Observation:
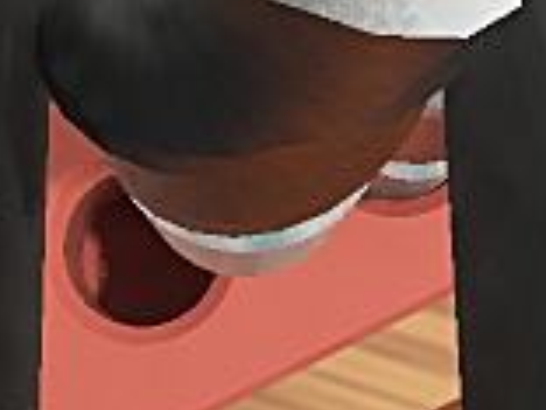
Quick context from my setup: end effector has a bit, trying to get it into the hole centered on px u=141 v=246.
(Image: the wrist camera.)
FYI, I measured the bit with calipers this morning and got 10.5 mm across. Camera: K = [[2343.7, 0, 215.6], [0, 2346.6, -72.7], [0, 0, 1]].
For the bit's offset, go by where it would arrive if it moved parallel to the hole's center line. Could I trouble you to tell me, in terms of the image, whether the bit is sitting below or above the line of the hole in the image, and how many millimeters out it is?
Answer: Above, 1.7 mm
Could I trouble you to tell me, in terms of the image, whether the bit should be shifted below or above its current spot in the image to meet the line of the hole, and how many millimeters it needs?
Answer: Below, 1.7 mm
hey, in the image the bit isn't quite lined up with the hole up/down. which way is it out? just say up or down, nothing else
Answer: up
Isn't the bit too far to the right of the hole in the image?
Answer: Yes
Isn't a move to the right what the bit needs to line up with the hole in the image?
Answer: No
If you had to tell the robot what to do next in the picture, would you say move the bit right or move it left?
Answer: I'd say move it left.
